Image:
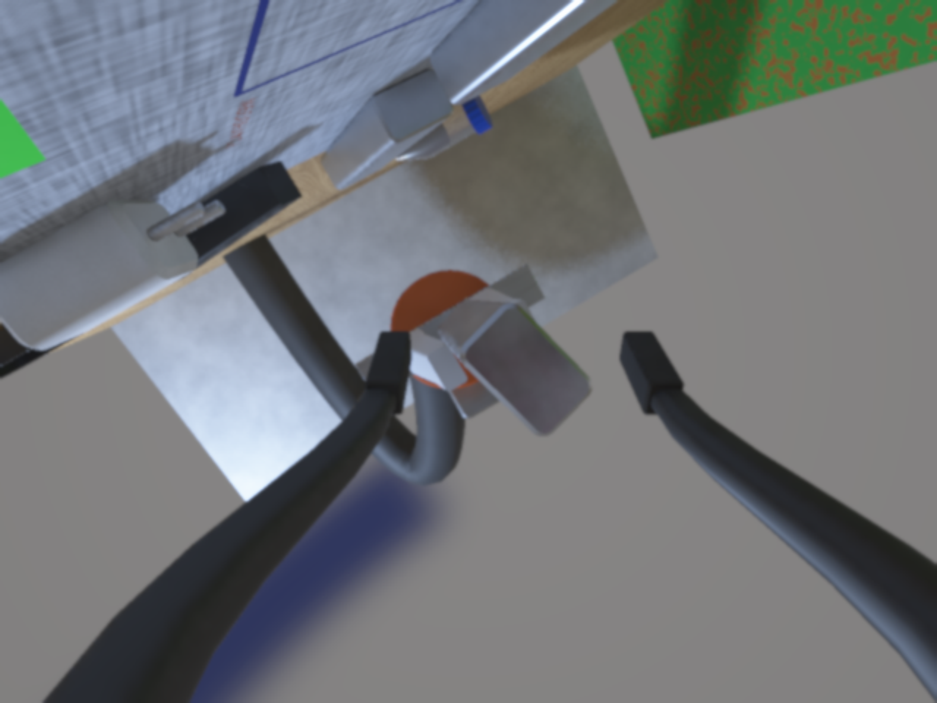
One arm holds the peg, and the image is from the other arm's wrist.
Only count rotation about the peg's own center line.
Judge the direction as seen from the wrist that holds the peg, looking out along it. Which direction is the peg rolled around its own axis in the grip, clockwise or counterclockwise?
Clockwise
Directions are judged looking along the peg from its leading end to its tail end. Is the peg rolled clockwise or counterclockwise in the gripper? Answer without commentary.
Counterclockwise
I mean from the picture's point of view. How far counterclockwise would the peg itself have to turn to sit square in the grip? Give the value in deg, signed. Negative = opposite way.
-15
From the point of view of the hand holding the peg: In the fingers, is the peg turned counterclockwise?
No
